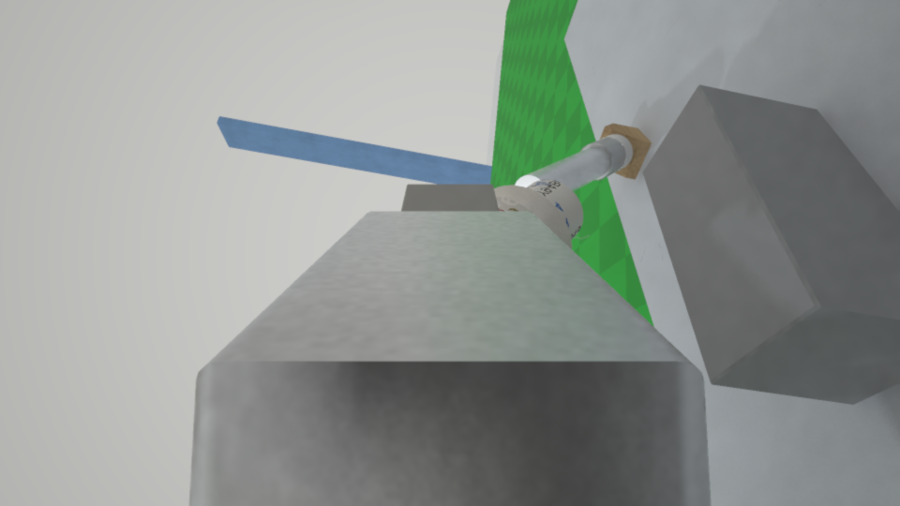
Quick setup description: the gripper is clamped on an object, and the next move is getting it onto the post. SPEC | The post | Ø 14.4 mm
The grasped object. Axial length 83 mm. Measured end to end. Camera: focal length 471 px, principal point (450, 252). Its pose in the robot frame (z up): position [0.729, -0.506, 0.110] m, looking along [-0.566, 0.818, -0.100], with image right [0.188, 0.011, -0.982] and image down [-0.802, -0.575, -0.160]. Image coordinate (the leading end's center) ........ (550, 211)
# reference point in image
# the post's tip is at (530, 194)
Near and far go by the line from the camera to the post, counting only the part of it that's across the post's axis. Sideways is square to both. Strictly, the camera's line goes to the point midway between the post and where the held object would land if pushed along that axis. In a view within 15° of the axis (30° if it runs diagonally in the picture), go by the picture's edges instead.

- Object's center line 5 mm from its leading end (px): (544, 217)
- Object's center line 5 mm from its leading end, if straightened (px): (543, 215)
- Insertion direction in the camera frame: [0.62, -0.34, 0.71]
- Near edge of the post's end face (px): (544, 185)

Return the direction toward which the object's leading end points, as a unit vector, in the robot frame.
[0.06, 0.82, -0.57]
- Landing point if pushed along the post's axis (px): (564, 203)

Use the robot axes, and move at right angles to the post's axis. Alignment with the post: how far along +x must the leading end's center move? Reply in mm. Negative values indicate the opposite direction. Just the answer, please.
-3

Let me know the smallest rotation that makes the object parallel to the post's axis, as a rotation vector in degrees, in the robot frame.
[-4, 3, 3]

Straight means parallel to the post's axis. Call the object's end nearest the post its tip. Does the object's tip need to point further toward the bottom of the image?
Yes

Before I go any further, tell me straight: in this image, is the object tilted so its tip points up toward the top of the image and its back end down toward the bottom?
Yes
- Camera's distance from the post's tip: 18.1 cm

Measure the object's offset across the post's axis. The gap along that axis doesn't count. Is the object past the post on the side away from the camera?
No

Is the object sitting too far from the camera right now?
No
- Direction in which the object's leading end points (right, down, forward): [0.58, -0.43, 0.69]

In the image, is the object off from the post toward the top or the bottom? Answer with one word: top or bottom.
bottom

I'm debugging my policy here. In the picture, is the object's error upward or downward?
Downward
